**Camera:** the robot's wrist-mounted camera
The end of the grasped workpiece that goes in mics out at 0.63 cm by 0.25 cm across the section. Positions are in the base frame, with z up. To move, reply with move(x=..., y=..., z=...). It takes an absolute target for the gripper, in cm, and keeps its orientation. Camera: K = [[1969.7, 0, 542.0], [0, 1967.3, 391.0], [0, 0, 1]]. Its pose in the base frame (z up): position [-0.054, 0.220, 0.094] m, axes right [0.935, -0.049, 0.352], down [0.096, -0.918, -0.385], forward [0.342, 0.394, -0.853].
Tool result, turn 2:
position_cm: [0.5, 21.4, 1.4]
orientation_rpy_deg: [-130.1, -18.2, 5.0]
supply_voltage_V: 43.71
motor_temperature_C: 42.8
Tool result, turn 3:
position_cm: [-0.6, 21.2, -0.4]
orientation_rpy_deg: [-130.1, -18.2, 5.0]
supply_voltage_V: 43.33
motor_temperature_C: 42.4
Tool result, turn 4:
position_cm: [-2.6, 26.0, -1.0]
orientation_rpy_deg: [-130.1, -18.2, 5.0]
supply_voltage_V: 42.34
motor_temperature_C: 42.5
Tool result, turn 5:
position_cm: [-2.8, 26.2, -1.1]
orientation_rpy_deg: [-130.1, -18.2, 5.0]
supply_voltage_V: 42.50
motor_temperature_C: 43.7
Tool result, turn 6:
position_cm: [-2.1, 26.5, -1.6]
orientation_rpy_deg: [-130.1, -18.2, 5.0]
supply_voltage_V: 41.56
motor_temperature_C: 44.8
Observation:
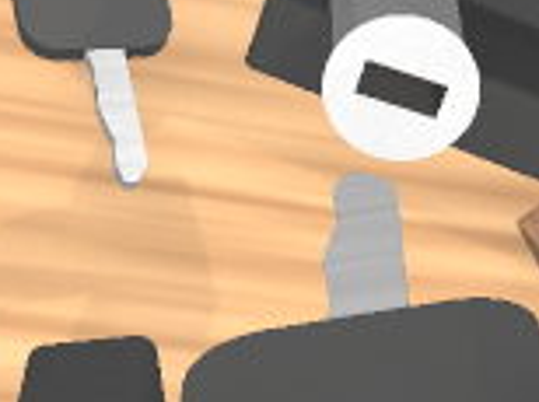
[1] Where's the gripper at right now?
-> [-2.1, 26.5, -1.6]
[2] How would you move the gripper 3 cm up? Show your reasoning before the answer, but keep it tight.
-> Now at [-2.1, 26.5, -1.6]
Move by [0.0, 0.0, 3.0]
x: -2.1 + 0.0 = -2.1
y: 26.5 + 0.0 = 26.5
z: -1.6 + 3.0 = 1.4
Answer: move(x=-2.1, y=26.5, z=1.4)
